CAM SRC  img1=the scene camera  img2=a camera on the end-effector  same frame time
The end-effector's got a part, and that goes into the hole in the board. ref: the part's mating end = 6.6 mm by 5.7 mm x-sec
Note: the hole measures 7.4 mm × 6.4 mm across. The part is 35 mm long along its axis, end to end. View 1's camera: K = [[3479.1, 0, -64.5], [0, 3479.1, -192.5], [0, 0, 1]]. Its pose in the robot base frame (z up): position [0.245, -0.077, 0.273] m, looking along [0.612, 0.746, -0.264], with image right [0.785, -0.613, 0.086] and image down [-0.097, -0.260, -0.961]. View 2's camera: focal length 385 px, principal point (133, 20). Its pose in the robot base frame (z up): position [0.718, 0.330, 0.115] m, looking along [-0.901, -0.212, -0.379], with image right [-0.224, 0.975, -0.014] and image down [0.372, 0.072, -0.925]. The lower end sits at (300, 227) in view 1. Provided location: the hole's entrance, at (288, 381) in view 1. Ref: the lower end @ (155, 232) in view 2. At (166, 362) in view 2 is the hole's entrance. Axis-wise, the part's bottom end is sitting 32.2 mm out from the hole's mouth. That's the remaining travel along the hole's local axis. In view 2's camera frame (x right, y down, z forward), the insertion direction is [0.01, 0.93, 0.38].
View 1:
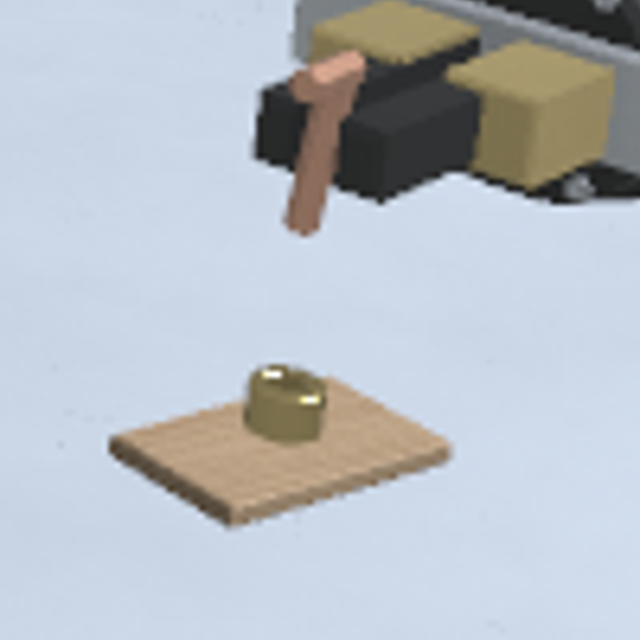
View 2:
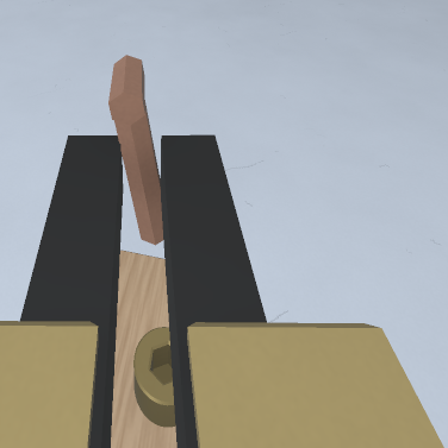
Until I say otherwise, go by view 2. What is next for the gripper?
Swing the part's upper end 9.3 degrees to the right, pivoting on its lower end. Turn it 12.1 degrees clockwise, as seen from its upper end. Move the part 2.8 mm to the right and 5.9 mm toward the viewer. Then push it straight in.
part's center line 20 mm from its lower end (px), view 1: (325, 129)
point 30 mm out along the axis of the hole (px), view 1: (307, 227)
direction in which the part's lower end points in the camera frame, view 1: [-0.18, 0.91, 0.38]
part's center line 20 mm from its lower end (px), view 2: (138, 152)
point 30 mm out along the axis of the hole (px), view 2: (169, 269)
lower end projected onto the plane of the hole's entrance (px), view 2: (154, 330)
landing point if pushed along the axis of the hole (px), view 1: (279, 395)
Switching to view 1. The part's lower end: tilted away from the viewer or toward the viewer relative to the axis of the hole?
away
